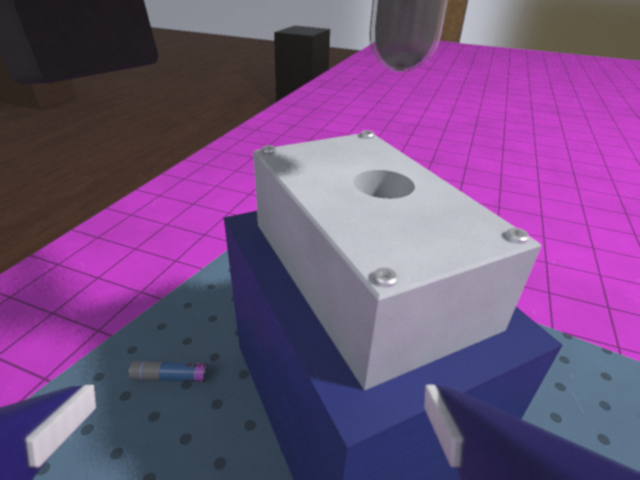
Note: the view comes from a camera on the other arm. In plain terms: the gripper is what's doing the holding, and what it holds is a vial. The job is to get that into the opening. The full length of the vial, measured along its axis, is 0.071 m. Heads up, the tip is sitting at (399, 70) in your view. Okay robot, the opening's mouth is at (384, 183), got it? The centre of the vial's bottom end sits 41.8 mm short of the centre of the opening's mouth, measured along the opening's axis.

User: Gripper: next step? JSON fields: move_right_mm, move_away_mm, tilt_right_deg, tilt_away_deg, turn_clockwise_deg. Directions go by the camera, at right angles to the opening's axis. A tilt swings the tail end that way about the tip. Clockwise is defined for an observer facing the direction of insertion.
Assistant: {"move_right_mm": 0.0, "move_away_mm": -0.1, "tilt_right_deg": 0, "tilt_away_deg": 0, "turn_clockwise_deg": 0}
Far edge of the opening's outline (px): (385, 170)
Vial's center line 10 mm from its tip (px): (404, 37)
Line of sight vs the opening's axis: 63 degrees
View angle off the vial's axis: 77 degrees
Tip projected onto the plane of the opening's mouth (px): (384, 183)
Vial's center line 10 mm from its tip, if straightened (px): (403, 37)
